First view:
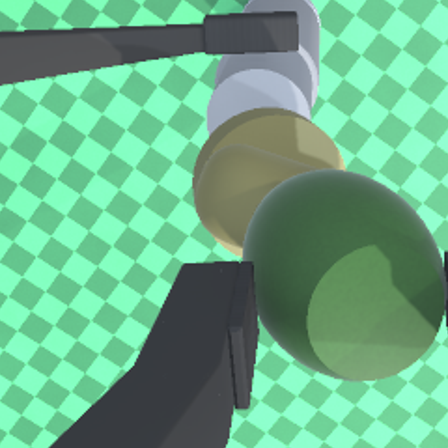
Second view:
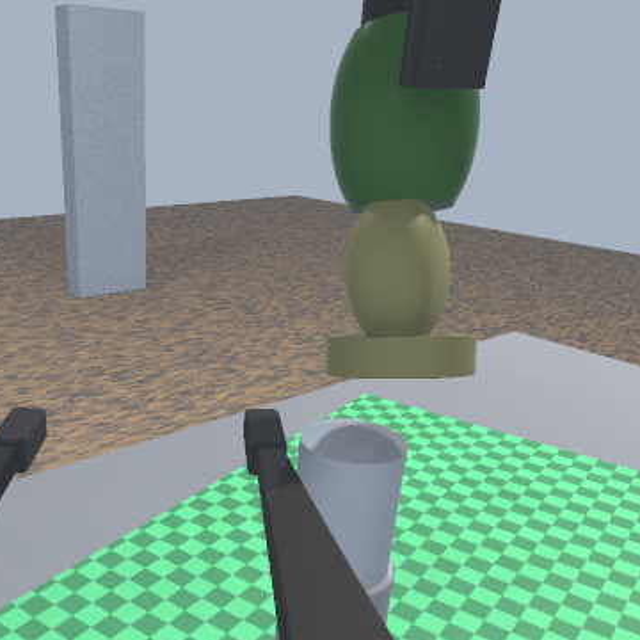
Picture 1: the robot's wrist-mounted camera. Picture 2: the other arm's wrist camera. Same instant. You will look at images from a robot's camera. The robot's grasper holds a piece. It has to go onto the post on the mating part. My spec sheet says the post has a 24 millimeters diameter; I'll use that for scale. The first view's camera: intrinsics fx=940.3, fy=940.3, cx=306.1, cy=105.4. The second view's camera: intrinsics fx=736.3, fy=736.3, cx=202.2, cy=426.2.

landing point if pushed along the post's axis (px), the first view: x=269, y=155
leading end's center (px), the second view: x=398, y=373
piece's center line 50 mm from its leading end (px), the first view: x=334, y=262
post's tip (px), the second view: x=353, y=439

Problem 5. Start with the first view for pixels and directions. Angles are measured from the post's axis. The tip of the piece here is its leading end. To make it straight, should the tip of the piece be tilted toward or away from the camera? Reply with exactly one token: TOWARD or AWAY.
TOWARD

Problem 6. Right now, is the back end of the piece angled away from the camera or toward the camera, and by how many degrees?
Toward the camera, 7.1 degrees
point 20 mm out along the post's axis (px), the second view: x=363, y=355

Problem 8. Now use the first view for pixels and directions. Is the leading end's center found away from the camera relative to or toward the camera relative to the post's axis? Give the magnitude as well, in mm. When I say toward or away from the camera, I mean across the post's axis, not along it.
away, 7.9 mm

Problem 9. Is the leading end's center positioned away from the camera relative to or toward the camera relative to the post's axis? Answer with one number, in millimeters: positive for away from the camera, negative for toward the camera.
7.9

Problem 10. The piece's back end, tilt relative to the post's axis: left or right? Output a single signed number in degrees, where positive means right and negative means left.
15.6

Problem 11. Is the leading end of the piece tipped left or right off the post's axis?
left
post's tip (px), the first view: x=258, y=120
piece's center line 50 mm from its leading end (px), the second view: x=402, y=136
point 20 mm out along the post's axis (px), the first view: x=251, y=147
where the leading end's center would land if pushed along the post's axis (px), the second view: x=389, y=436
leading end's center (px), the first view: x=265, y=178

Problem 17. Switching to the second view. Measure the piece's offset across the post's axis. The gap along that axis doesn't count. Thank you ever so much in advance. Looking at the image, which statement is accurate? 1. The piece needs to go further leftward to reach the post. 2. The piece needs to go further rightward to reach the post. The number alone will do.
1

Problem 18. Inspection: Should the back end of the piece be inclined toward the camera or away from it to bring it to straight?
The back end should be inclined 15.7° toward the camera.

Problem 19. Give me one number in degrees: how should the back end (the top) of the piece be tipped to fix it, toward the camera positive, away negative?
+15.7°
